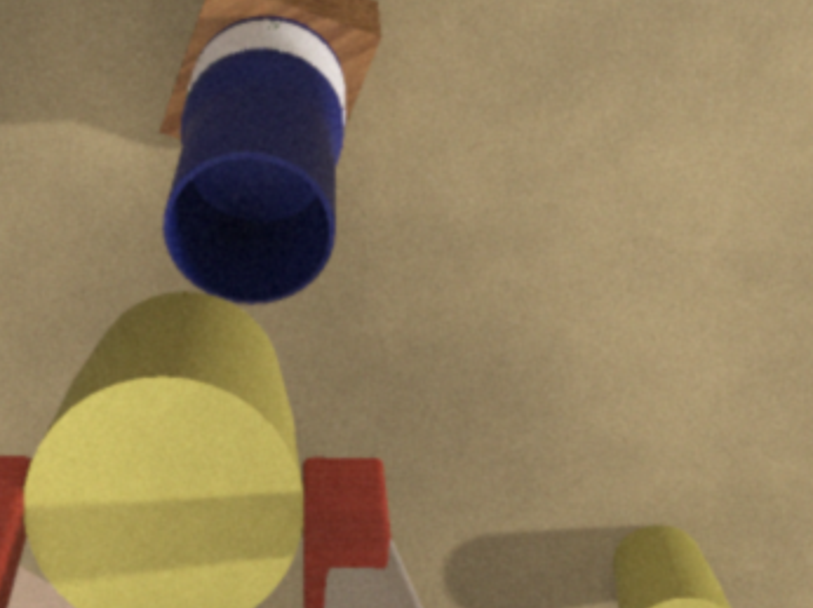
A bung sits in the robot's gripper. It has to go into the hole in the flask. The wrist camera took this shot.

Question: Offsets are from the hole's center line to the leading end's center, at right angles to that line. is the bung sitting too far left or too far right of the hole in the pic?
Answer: too far left
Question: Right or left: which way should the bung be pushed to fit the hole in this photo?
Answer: It should be pushed to the right.
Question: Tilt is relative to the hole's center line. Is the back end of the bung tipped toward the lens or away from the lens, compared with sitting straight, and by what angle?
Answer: Toward the lens, 10°
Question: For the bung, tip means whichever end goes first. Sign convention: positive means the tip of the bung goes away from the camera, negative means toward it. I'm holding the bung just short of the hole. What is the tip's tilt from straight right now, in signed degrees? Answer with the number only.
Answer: 10
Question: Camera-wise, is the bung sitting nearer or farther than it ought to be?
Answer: nearer
